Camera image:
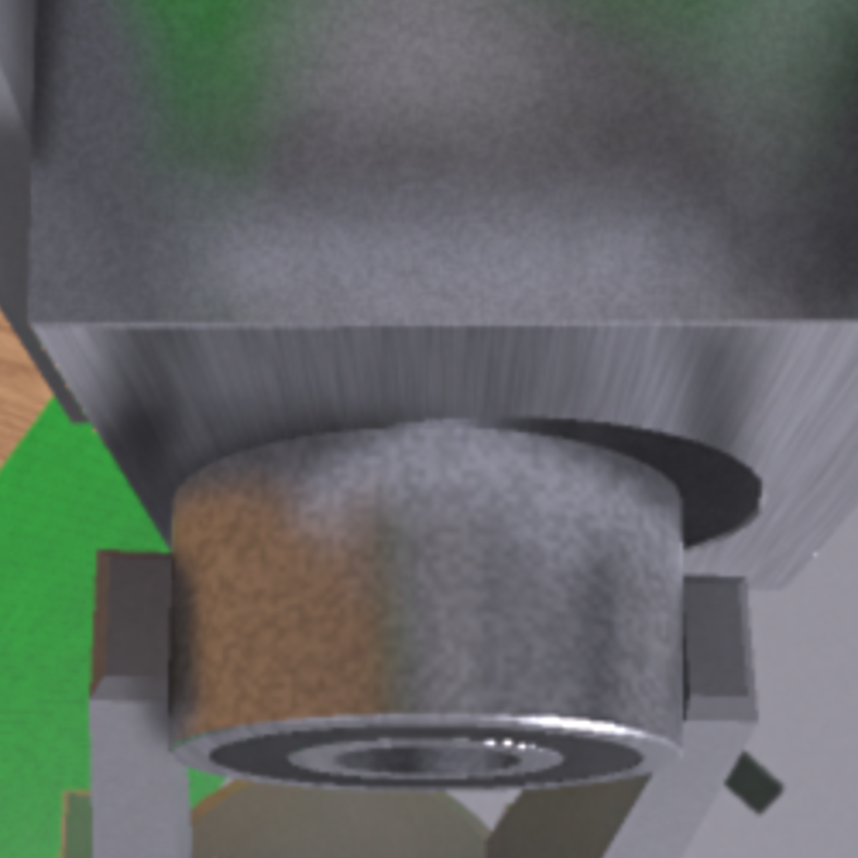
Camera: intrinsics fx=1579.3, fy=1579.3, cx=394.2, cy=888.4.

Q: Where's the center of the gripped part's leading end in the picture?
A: (426, 515)
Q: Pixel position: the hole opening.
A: (497, 511)
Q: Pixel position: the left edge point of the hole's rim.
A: (241, 512)
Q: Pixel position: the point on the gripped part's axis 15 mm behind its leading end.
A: (425, 682)
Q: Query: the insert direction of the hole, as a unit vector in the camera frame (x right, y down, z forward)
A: [0.01, -1.00, 0.06]
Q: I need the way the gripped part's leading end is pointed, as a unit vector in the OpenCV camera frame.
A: [0.01, -1.00, 0.06]
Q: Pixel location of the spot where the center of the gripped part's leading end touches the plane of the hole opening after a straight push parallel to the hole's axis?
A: (426, 512)
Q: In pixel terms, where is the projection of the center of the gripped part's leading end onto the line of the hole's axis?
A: (497, 514)
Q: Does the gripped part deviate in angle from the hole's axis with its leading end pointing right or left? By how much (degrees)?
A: 0 degrees
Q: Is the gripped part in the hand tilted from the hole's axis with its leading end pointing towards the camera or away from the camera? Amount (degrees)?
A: 0 degrees
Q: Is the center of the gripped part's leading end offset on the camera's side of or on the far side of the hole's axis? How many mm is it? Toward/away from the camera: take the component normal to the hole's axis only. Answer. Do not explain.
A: 0.4 mm to the far side
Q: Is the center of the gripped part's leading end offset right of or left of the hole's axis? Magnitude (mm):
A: 6.3 mm left
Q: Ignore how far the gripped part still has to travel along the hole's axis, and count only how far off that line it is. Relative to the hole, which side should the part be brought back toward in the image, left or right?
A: Right
